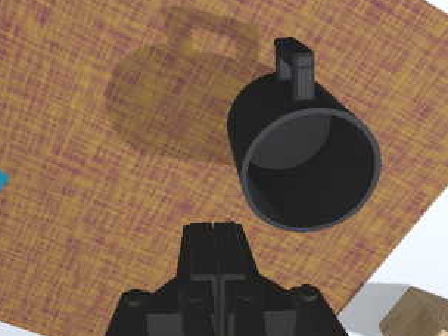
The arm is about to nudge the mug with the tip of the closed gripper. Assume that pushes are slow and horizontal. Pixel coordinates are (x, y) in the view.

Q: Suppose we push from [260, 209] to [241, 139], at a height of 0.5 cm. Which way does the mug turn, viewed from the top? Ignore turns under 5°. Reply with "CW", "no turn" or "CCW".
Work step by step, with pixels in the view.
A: In the view, it goes mostly up.
The center of mass is at [290, 133]. Projected to the push's height, it's at [281, 118].
The push's line passes left of the center of mass.
Pushing up, left of the center of mass, turns it clockwise.
Answer: CW
